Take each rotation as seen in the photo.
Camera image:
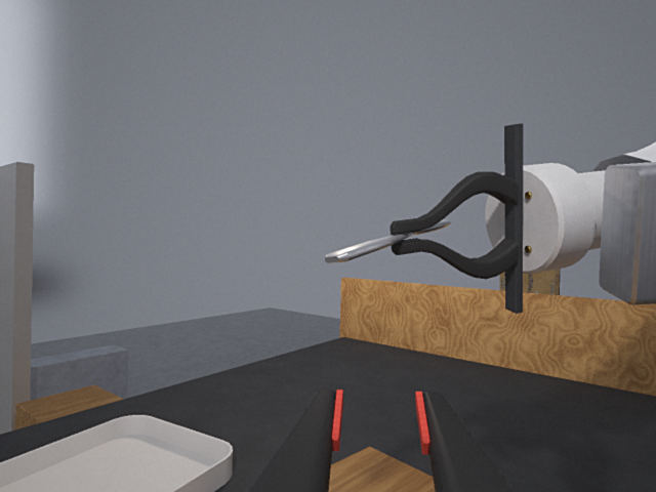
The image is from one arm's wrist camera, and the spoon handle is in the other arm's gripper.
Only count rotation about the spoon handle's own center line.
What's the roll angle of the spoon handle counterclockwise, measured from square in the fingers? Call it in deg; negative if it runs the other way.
9.7

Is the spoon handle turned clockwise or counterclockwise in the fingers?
Counterclockwise
